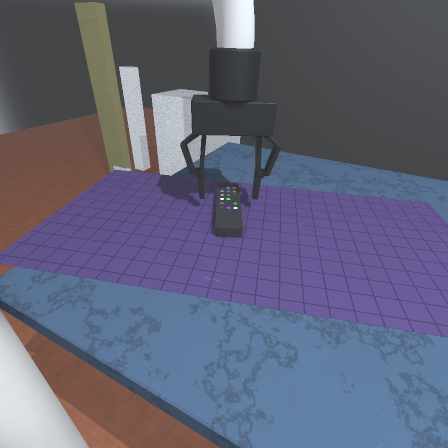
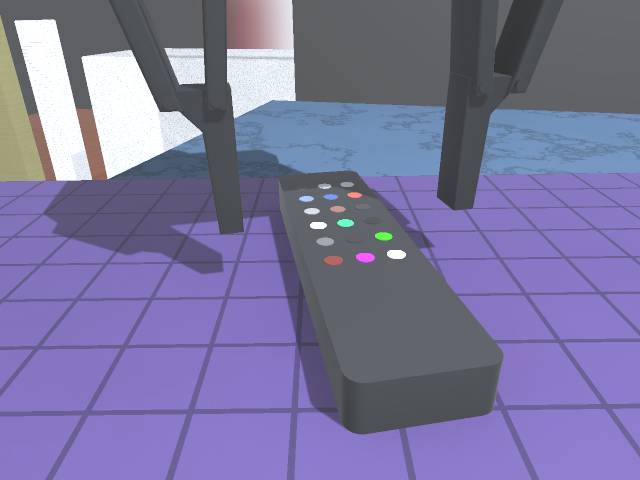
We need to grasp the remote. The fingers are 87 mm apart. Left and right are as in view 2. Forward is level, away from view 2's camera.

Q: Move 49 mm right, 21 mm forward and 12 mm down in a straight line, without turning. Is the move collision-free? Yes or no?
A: No
